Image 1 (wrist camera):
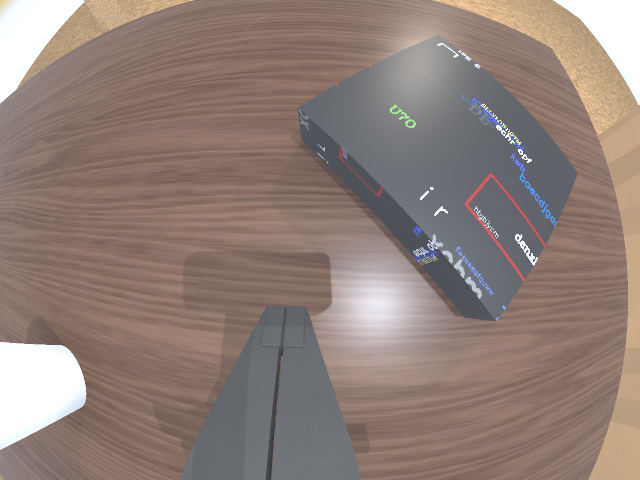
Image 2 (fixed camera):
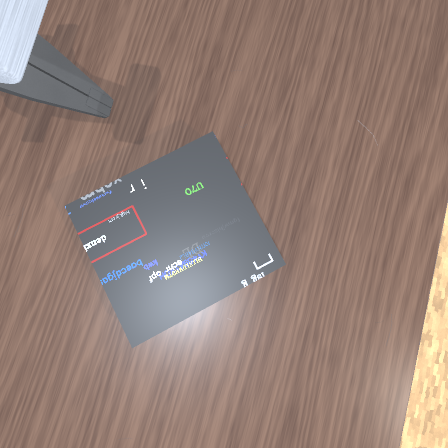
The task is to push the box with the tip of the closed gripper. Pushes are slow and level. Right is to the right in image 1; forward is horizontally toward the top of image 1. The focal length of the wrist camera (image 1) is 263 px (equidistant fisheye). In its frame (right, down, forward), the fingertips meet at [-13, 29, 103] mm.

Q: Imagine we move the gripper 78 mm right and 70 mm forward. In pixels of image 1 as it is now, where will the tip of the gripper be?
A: [449, 160]

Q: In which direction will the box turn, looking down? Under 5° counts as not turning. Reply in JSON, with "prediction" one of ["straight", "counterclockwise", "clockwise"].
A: {"prediction": "straight"}
